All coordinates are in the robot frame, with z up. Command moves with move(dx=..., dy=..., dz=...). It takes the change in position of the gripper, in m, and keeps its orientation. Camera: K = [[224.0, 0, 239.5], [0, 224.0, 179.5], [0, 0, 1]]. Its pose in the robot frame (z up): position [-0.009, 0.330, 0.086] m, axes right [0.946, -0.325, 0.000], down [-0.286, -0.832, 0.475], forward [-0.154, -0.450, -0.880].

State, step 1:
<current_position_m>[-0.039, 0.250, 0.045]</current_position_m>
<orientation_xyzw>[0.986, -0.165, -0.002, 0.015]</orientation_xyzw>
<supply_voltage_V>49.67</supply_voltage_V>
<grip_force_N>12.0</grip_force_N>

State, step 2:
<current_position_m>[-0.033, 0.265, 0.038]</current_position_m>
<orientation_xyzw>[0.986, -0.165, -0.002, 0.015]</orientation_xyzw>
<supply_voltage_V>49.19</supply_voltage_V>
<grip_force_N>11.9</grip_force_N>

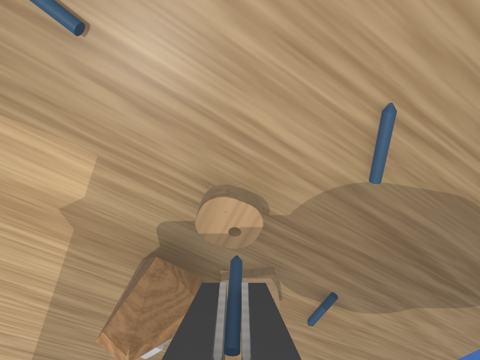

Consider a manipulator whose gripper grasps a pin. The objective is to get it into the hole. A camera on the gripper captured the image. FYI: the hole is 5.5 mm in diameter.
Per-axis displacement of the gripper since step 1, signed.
[0.006, 0.015, -0.007]
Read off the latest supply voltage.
49.19 V
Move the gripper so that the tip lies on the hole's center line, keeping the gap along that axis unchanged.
move(dx=-0.001, dy=0.001, dz=0.000)
